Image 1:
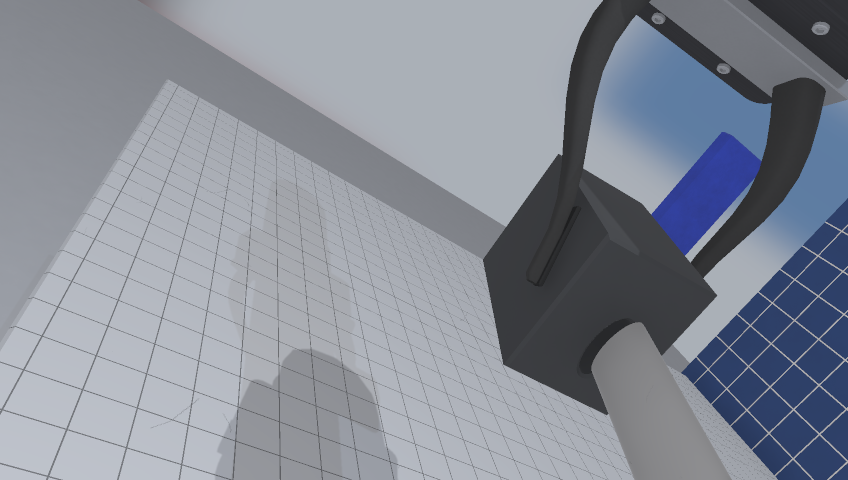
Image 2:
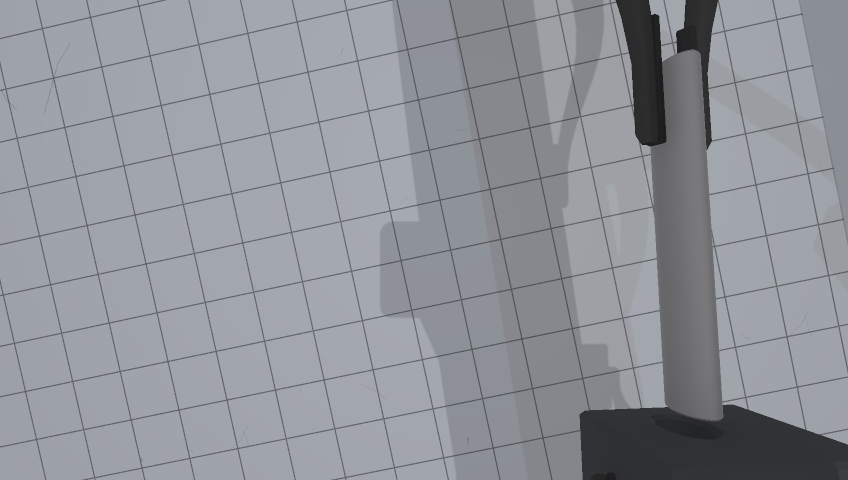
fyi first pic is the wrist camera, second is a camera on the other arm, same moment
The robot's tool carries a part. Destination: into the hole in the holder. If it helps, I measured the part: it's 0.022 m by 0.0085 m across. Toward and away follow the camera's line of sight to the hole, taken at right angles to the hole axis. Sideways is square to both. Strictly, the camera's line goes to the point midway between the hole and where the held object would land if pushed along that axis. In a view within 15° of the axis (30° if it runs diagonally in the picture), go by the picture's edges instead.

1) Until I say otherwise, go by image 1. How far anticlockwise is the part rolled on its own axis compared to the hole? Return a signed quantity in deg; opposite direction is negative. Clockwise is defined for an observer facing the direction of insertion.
-2.5
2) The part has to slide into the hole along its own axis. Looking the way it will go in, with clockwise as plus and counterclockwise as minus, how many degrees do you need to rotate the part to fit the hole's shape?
-2.5°
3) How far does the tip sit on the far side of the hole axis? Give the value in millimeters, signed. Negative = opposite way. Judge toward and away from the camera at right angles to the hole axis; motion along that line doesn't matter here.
-2.1
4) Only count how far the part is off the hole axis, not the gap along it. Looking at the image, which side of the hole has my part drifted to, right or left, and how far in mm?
Right, 3.1 mm
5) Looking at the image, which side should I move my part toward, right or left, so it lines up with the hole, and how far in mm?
Left, 3.1 mm
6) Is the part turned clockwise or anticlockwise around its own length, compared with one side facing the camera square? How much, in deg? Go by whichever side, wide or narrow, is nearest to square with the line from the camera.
anticlockwise, 29.3°
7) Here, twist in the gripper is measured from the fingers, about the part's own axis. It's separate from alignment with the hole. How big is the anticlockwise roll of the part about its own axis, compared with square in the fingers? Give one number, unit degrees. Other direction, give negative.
-31.2
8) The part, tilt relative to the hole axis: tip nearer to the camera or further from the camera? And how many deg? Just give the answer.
0.0°
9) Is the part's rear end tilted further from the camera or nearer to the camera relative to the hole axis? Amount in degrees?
0.0°
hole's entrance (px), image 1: (606, 349)
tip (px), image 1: (616, 348)
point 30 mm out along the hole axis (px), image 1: (636, 416)
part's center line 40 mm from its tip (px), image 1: (663, 446)
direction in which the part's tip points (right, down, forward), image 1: [-0.01, -0.44, 0.90]
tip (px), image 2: (692, 410)
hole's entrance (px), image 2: (685, 425)
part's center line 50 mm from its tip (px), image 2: (678, 183)
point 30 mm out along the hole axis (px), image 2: (677, 290)
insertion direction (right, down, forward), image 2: [0.03, 1.00, -0.07]
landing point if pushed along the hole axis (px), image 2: (693, 429)
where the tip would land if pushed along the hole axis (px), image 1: (613, 340)
